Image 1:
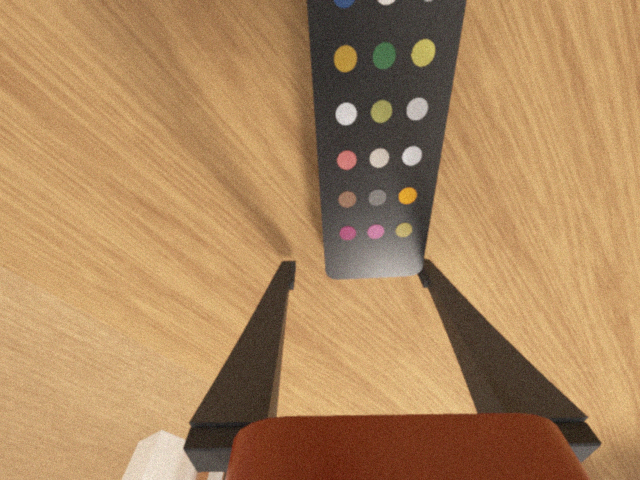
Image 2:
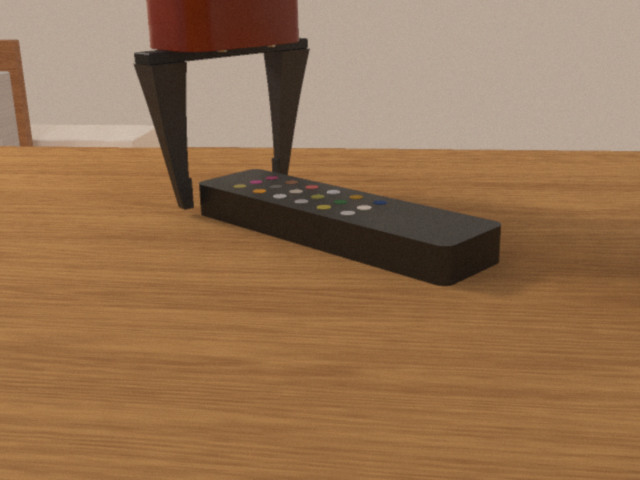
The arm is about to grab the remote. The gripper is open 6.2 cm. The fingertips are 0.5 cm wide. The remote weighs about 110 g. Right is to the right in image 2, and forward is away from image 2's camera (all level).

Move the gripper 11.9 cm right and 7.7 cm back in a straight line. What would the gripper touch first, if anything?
The remote
